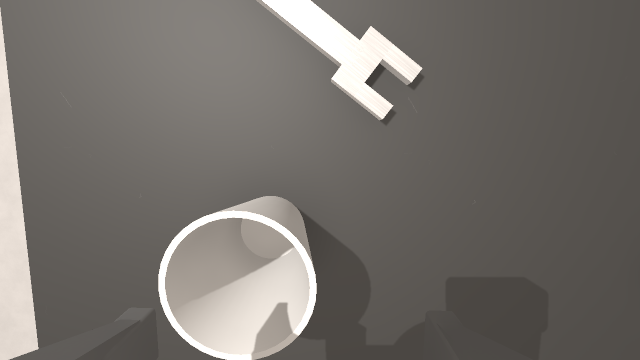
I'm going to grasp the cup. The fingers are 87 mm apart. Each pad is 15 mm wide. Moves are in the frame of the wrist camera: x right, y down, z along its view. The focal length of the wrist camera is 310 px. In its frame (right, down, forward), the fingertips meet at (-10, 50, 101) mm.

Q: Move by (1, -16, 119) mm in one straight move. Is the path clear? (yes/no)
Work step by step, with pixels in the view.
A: Path of the gripper's tip: (290, 334) to (307, 228)
Height above the table: 161 mm to 41 mm
After 84 mm, a finger hits the cup at (184, 237).
Answer: no

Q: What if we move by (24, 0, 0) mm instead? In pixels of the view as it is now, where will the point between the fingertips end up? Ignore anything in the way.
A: (363, 334)

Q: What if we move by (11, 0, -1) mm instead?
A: (324, 335)

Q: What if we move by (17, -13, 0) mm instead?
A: (342, 295)

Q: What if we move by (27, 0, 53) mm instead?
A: (354, 280)
